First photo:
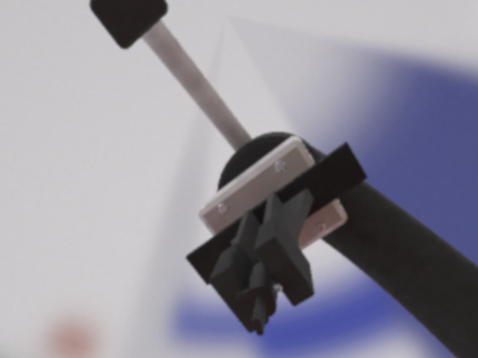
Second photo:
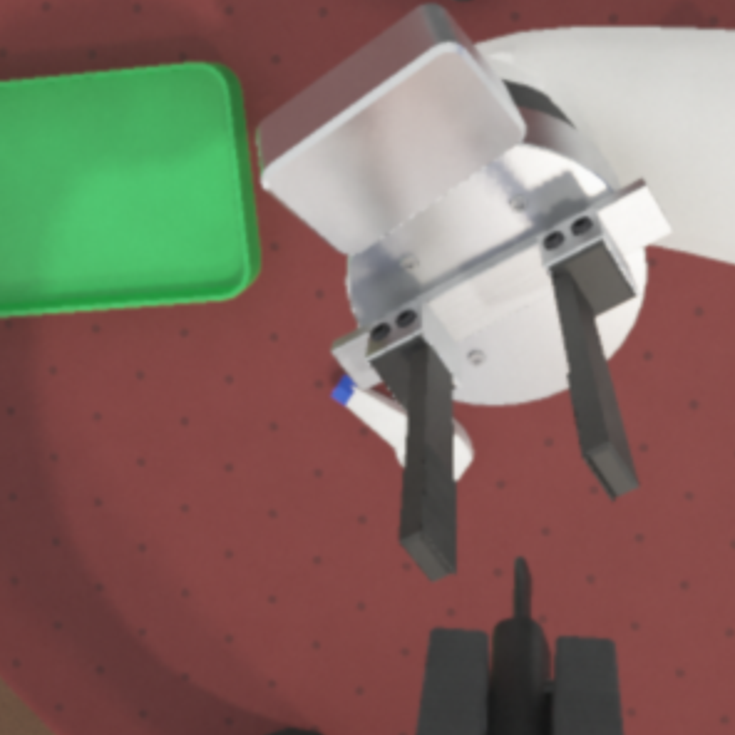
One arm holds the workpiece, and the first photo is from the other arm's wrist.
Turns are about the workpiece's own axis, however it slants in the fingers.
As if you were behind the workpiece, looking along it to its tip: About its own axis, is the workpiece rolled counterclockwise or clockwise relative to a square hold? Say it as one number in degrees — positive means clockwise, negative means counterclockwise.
-18
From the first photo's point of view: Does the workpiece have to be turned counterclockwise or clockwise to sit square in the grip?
counterclockwise
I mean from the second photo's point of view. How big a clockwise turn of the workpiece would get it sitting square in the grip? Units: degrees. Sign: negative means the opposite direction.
18
